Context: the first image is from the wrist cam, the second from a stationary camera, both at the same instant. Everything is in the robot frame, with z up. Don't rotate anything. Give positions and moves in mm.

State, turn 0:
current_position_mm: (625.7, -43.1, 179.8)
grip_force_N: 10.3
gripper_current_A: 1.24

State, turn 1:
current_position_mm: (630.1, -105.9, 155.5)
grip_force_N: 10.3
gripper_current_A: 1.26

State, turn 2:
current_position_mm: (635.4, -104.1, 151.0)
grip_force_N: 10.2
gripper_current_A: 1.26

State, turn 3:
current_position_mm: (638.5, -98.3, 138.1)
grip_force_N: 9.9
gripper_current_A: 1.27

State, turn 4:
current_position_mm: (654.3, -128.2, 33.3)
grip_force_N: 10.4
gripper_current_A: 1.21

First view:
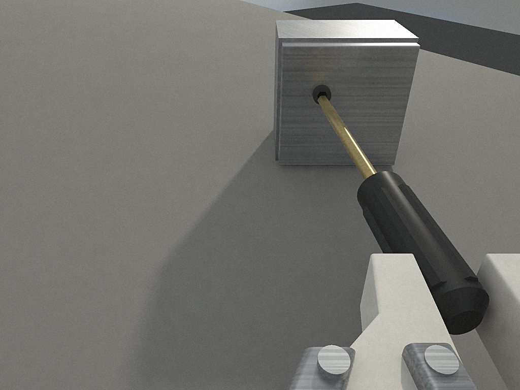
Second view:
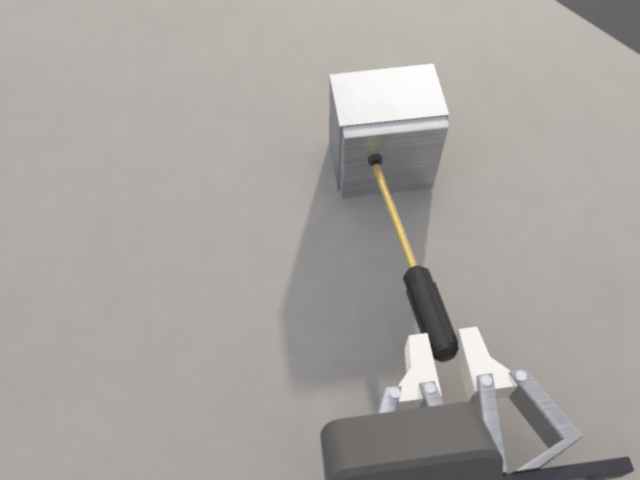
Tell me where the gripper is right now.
(654.3, -128.2, 33.3)
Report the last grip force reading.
10.4 N
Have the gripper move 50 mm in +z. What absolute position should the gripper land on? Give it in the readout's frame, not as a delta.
(654.3, -128.2, 83.3)
